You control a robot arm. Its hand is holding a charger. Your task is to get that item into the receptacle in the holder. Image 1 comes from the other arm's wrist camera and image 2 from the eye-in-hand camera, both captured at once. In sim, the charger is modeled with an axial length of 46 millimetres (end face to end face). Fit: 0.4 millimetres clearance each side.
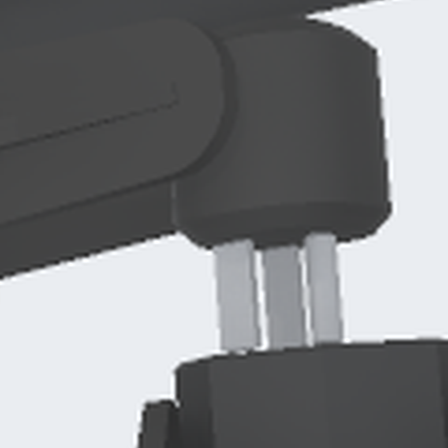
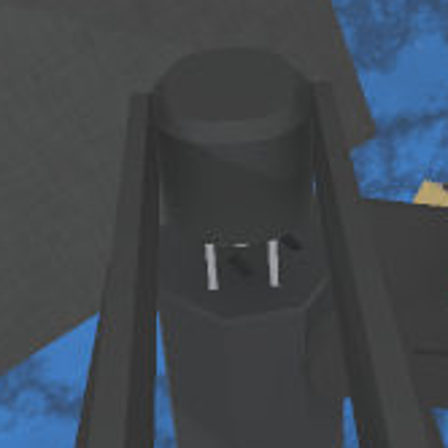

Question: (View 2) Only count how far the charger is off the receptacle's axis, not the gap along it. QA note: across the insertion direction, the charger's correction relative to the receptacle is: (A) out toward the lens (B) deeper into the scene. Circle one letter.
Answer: B
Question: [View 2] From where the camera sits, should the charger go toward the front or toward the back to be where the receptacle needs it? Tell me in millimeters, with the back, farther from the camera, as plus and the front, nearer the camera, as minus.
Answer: +7.5 mm
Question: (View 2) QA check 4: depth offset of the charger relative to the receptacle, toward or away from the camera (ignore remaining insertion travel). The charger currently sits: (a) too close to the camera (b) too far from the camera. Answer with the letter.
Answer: a
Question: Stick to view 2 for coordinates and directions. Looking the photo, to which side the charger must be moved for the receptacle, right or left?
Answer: Right
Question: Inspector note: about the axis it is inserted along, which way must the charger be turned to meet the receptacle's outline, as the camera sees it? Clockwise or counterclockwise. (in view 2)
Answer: counterclockwise
